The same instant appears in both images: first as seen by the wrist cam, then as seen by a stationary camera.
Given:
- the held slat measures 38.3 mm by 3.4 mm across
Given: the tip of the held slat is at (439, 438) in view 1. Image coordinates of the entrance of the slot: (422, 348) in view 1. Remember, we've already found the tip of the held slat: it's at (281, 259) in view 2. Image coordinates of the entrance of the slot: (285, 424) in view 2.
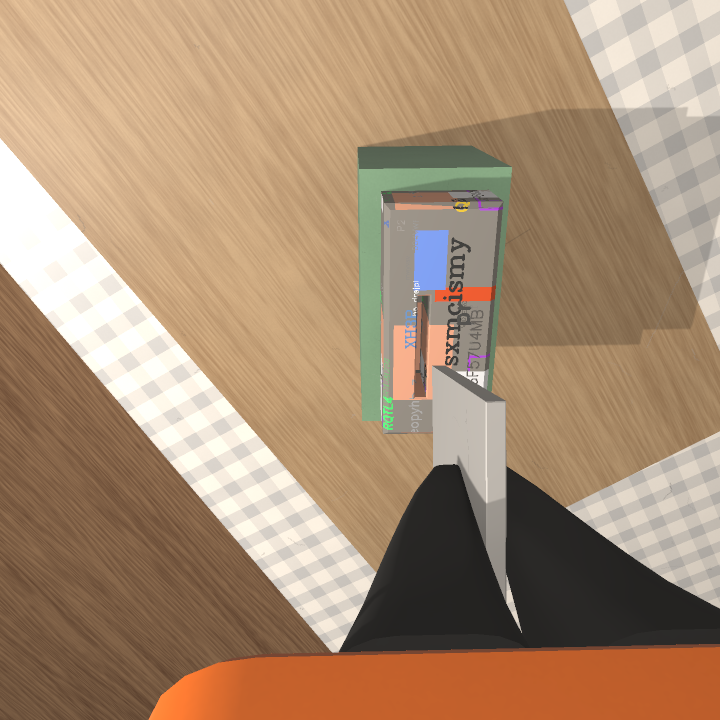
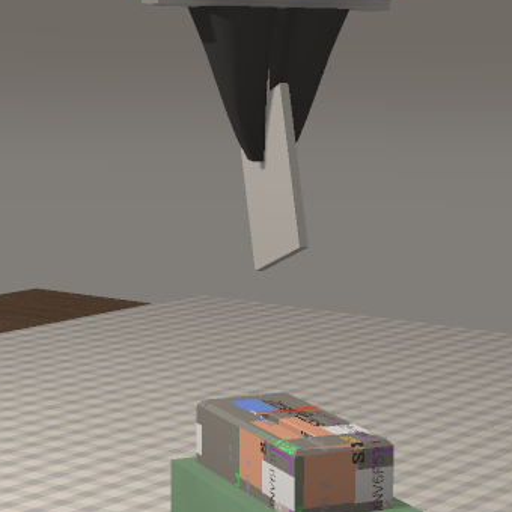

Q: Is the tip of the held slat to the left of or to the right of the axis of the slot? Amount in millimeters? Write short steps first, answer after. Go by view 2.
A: Tip at (281, 259), slot at (285, 424)
Gap along the axis ≈ 59.5 mm
Pushed straight in, it lands at (279, 424)
Its miss has a component of 5.9 px left
Scale that way ≈ 2.79 px/mm
Offset = 5.9 / 2.79 = 2.1 mm
Answer: 2.1 mm left
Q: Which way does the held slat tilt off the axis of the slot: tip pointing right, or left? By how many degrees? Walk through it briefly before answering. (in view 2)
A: Tip at (281, 259)
30 mm back along its center line: (271, 177)
If it were straight, that would be at (281, 174)
The difference has a component of 10.8 px left
At about 2.84 px/mm, that's 10.8 / 2.84 = 3.8 mm
Its rear end leans asin(3.8 / 30) = 7° that way, so its tip points right
Answer: 7° right
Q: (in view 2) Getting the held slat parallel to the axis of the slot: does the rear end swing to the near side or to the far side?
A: near side
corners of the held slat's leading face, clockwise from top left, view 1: (431, 365), (444, 365), (446, 509), (433, 509)
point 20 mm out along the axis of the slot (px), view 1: (428, 374)
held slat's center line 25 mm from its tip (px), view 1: (457, 463)
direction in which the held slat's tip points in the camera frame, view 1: [-0.03, -0.09, 1.00]
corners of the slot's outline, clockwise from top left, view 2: (257, 413), (267, 412), (314, 435), (304, 437)
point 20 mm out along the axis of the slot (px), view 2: (286, 369)
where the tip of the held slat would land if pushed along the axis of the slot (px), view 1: (416, 346)
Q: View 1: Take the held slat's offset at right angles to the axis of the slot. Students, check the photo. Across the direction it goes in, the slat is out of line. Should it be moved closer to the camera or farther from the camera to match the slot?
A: Farther
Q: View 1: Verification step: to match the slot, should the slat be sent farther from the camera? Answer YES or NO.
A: YES
